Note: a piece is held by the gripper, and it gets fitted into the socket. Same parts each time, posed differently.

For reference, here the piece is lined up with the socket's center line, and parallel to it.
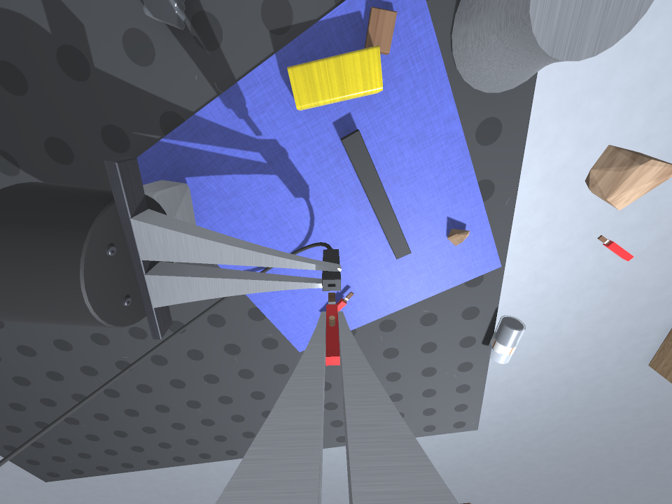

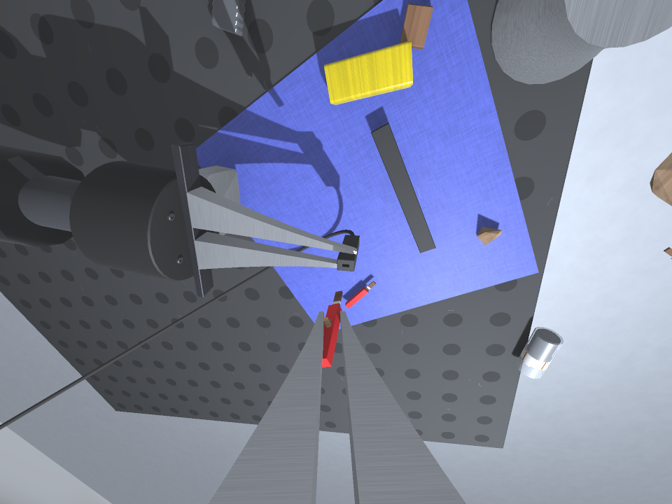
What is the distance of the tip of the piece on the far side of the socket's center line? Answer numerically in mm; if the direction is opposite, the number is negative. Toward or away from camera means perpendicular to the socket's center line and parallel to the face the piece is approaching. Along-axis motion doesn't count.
2.5

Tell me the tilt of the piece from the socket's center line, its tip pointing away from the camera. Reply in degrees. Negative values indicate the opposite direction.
-3

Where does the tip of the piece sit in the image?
[339, 292]

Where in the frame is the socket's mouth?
[345, 265]

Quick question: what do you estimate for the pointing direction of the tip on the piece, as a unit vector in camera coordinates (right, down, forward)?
[0.16, -0.52, 0.84]

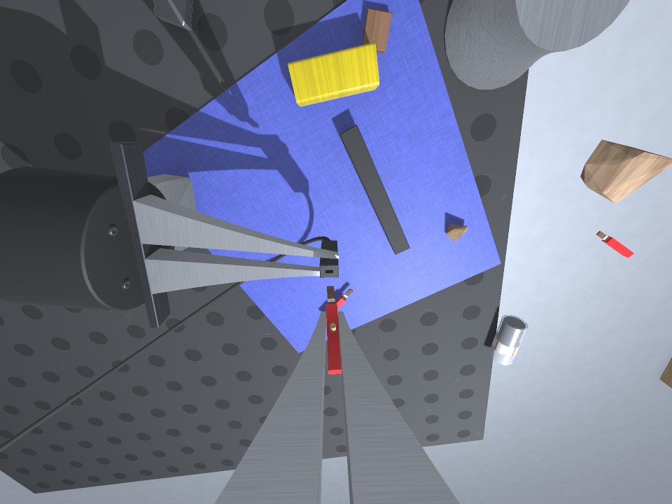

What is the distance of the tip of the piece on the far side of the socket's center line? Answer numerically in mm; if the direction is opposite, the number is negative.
2.3

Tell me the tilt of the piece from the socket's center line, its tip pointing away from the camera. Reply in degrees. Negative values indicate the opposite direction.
-21

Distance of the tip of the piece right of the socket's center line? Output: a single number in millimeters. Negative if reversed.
0.8

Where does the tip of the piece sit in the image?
[330, 286]

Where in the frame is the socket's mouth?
[329, 271]

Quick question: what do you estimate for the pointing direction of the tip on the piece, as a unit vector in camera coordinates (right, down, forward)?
[-0.06, -0.72, 0.69]

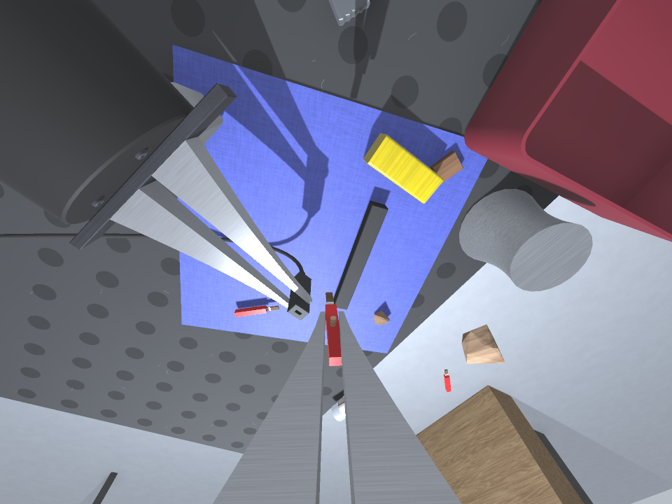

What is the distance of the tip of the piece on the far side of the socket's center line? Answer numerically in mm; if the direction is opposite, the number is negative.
-25.5

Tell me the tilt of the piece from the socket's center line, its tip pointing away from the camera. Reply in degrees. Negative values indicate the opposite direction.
0

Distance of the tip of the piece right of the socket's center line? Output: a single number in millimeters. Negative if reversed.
19.5

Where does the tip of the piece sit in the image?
[329, 293]

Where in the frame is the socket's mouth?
[298, 312]

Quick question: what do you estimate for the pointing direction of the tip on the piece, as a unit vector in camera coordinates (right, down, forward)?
[-0.09, -0.48, 0.87]

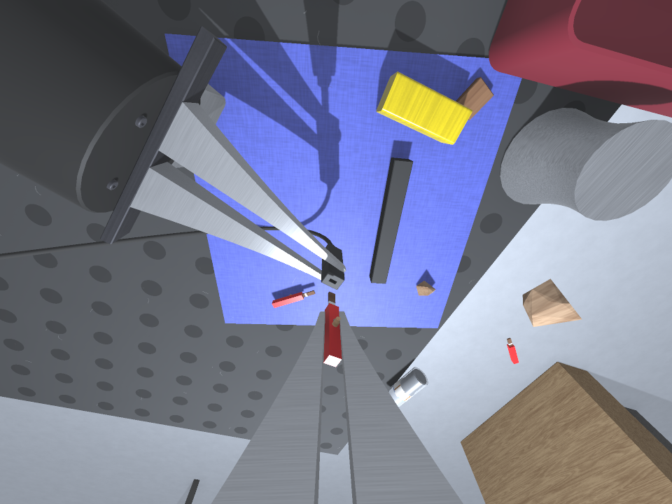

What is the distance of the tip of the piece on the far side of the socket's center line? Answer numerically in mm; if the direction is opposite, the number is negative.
3.1

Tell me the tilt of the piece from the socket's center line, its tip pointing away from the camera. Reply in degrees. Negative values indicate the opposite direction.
0

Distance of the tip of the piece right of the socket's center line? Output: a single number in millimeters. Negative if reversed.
-1.0

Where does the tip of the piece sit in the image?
[331, 293]

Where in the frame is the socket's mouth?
[332, 281]

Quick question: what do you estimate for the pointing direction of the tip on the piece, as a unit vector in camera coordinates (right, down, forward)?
[-0.03, -0.47, 0.88]

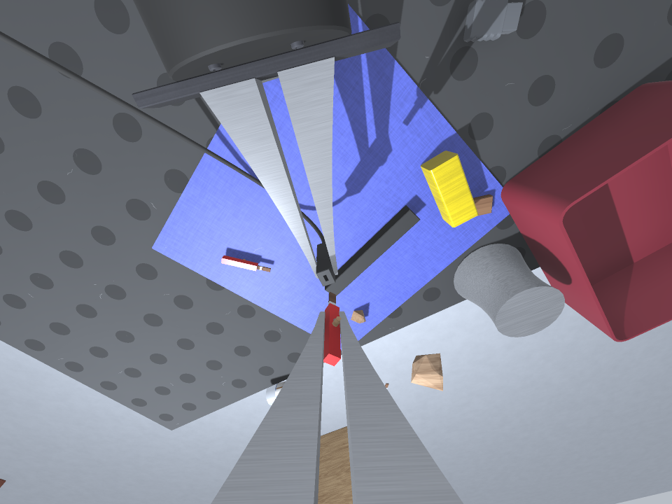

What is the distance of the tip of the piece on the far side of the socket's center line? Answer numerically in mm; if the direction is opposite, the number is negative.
0.8

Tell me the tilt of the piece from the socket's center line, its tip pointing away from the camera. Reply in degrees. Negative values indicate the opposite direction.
2

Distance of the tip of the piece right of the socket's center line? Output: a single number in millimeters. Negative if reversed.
3.6

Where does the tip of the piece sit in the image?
[332, 293]

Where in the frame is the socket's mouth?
[325, 278]

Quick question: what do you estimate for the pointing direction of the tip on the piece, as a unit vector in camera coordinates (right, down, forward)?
[-0.01, -0.45, 0.89]

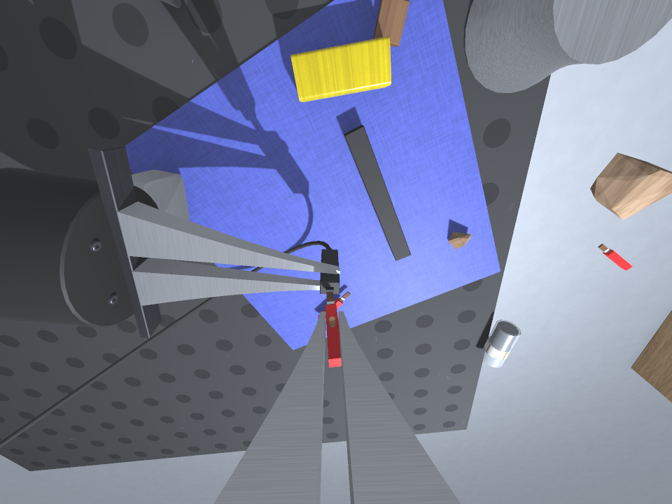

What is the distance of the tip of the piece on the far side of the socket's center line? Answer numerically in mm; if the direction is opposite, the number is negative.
1.1

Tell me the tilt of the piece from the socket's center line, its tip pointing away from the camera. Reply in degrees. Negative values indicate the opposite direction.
-1

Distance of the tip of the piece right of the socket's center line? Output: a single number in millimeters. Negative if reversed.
0.0

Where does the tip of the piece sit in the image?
[329, 292]

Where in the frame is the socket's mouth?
[329, 288]

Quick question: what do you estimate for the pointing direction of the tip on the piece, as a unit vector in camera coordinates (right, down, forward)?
[-0.08, -0.50, 0.86]

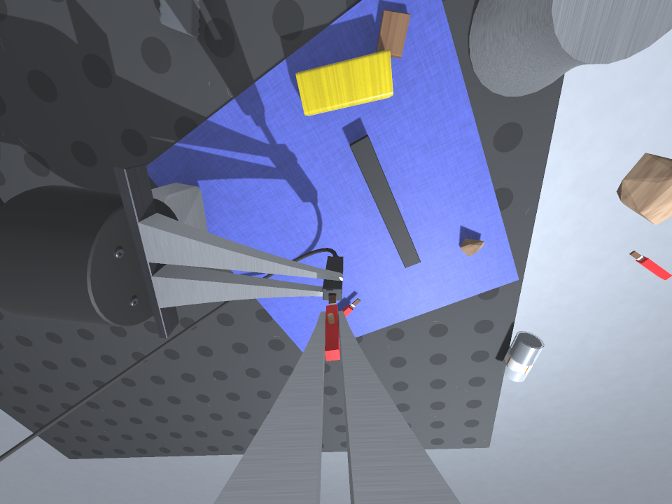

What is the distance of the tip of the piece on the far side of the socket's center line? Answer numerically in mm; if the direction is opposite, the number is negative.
-1.5

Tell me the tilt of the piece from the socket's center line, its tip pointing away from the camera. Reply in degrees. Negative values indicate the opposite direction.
7

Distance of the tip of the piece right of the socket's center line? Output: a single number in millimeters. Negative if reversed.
0.2

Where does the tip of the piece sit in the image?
[332, 296]

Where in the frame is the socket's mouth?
[332, 294]

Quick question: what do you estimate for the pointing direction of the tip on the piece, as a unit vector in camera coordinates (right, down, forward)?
[-0.01, -0.37, 0.93]
